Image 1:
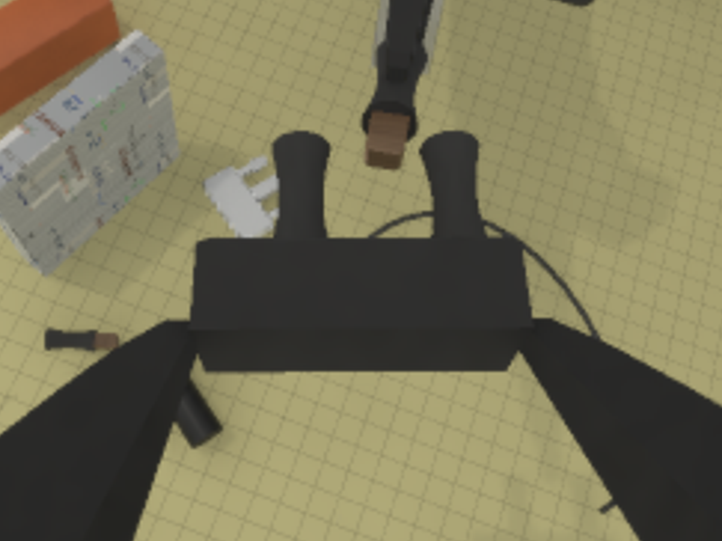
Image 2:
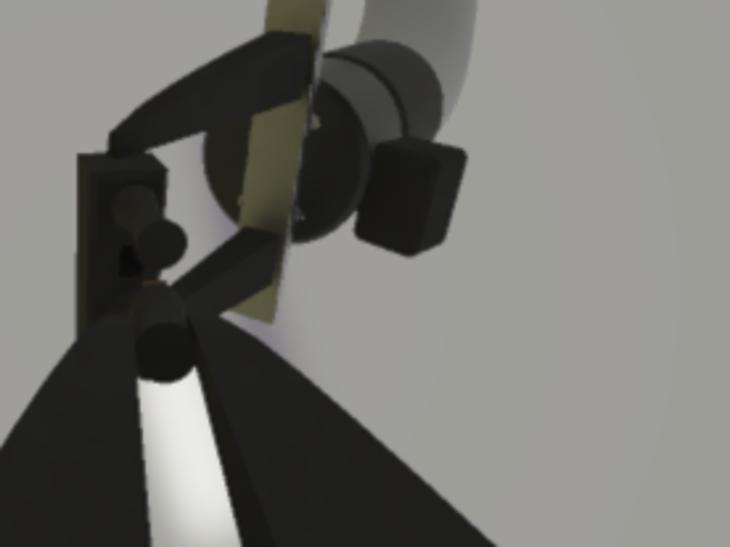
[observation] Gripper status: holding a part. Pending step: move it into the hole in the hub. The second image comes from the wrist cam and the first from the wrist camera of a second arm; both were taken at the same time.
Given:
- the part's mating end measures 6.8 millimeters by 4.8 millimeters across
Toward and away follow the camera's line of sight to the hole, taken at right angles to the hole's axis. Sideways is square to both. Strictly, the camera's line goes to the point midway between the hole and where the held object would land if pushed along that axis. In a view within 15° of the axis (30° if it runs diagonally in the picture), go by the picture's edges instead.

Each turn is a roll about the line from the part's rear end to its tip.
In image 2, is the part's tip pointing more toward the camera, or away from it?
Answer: Away
